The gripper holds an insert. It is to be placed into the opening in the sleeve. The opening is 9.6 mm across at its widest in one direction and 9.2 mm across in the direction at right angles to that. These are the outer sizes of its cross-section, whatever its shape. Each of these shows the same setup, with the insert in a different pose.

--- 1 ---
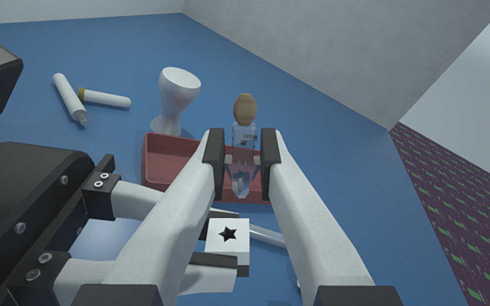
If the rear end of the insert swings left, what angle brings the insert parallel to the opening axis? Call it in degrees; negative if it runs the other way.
+3

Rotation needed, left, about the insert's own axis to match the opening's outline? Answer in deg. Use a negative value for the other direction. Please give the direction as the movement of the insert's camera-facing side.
0

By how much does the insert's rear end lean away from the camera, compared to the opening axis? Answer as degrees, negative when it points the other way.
+10
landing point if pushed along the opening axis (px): (241, 224)

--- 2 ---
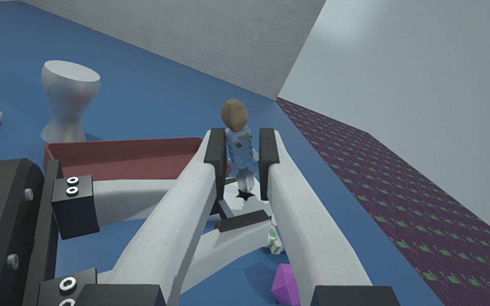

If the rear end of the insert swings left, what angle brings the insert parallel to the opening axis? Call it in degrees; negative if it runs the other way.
-8

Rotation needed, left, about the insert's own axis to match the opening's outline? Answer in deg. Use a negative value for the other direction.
+1

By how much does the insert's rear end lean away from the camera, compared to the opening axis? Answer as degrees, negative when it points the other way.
-1
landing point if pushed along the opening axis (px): (247, 192)

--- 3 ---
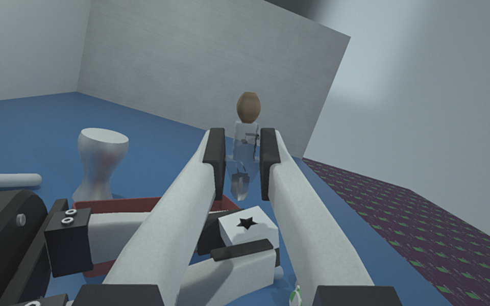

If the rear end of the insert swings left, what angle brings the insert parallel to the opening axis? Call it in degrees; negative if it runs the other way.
+12

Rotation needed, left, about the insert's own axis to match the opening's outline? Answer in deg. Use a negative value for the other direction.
-14

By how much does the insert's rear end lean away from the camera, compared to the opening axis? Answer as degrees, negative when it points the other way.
+5
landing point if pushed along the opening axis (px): (240, 215)

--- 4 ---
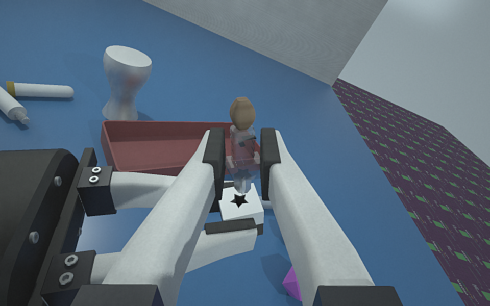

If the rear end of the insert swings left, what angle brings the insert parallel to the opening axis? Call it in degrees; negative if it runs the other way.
+2

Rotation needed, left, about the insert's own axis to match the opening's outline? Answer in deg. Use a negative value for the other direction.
+1

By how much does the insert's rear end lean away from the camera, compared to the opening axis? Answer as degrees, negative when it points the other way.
+6
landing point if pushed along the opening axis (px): (243, 206)

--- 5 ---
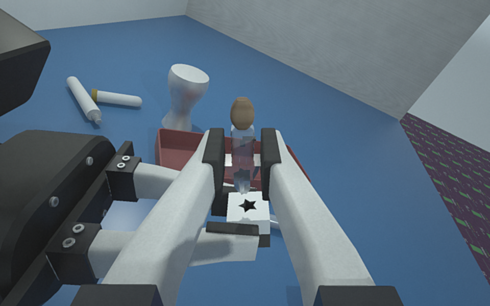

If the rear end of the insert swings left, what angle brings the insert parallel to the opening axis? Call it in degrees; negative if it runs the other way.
+3

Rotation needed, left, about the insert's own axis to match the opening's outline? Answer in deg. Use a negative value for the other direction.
0

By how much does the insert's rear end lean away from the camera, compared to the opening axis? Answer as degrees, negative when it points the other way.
0
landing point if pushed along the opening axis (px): (244, 206)
